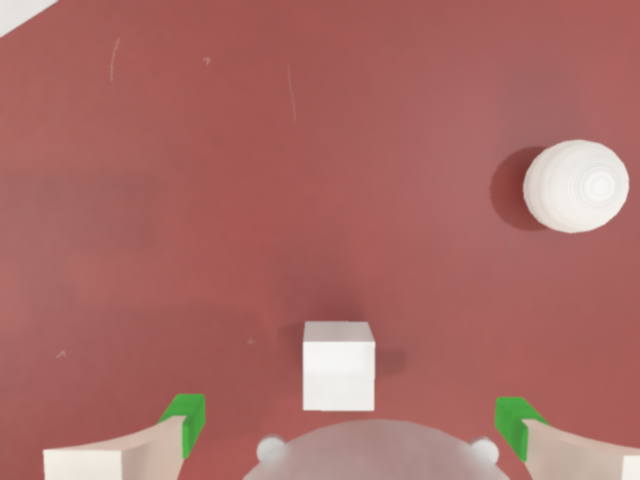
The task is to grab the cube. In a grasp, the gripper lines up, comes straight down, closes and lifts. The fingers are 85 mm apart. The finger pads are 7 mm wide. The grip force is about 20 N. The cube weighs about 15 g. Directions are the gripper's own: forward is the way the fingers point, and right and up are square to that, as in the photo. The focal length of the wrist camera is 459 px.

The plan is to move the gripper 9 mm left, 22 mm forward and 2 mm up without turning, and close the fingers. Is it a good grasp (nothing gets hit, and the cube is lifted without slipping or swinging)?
No

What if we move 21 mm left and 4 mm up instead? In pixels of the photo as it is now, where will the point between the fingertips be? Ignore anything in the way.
(279, 396)

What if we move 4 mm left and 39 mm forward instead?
(333, 361)

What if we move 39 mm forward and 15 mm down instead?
(342, 400)

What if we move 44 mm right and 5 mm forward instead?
(494, 404)
